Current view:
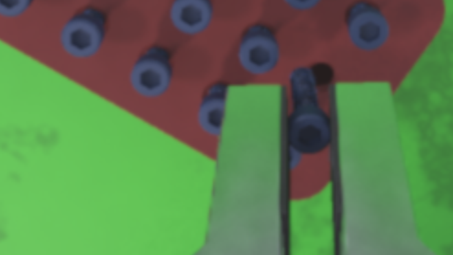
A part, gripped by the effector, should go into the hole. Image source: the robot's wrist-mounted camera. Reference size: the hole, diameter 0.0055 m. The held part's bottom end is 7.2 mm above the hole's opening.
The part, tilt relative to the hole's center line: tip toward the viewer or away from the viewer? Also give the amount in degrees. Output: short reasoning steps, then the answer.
If it were straight, the part would be seen about 21° from end-on
It's seen about 23° from end-on
Its back end leans 23 - 21 = 2° away from the viewer, so its tip points toward the viewer
Answer: Toward, 2 deg
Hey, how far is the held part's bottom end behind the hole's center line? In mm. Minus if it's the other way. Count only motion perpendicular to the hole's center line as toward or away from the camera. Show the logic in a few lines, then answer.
Tip at x=301, y=77, hole at x=321, y=75
Gap along the axis ≈ 7.2 mm
Pushed straight in, it lands at x=300, y=65
Its miss has a component of 14.0 px toward the viewer
Scale that way ≈ 4.48 px/mm
Offset = 14.0 / 4.48 = 3.1 mm
Answer: -3.1
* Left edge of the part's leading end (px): x=290, y=79
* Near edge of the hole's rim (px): x=319, y=63
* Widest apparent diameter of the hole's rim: 26 px
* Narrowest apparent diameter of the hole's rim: 24 px
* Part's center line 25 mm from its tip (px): x=309, y=133
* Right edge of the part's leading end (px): x=313, y=75
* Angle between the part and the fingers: 24 deg
